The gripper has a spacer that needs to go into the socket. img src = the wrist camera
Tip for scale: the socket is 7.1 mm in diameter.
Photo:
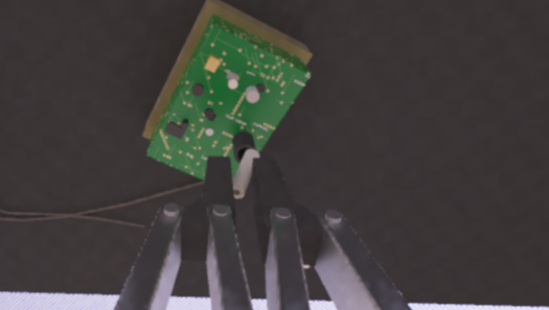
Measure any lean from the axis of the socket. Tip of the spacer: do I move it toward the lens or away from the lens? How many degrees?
Away from the lens, 2.6°

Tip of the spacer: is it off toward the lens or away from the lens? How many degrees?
Toward the lens, 2.6°

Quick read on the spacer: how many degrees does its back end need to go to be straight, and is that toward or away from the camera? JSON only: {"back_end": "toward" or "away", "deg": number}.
{"back_end": "toward", "deg": 2.6}

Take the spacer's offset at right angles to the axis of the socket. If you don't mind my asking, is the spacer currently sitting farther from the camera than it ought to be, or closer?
closer

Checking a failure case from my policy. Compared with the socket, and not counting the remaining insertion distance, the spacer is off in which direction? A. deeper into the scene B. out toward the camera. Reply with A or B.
B

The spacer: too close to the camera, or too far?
Too close

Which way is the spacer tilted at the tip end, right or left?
Right

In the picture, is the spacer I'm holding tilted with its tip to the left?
No

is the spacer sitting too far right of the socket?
yes

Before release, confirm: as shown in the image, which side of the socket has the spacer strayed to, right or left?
Right

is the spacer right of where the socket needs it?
yes
